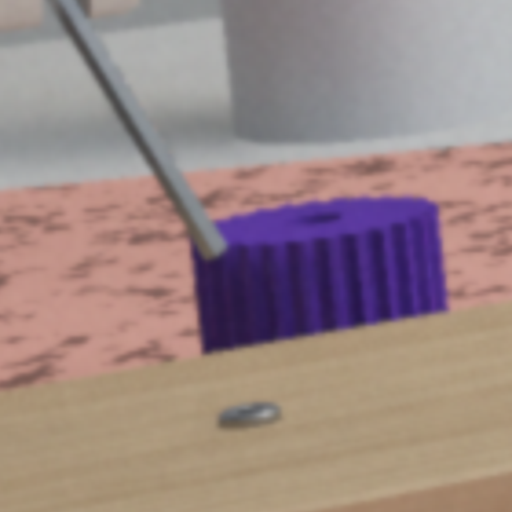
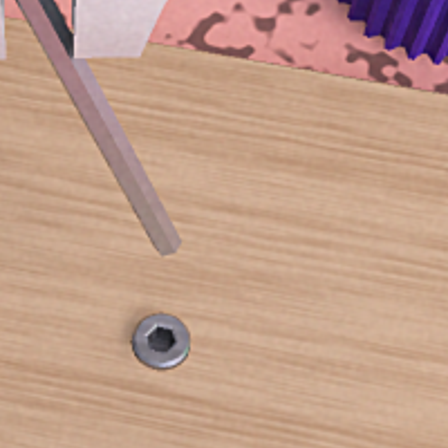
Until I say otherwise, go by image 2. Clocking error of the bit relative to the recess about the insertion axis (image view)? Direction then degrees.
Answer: CCW 14 deg

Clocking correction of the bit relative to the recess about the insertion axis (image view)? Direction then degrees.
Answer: CW 14 deg

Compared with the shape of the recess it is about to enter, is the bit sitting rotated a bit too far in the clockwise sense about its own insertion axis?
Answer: No

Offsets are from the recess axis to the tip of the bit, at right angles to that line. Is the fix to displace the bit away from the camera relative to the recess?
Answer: No

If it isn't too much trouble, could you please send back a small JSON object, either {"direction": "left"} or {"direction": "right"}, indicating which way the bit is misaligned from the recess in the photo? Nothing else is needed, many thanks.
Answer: {"direction": "left"}

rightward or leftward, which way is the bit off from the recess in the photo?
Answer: leftward

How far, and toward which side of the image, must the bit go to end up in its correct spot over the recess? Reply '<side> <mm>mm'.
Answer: right 1mm

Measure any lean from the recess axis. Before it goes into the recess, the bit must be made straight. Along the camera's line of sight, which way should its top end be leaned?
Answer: Toward the camera

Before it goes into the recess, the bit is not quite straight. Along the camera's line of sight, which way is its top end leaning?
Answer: Away from the camera

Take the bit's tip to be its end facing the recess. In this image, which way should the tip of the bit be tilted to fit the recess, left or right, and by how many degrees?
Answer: Left, 23 degrees
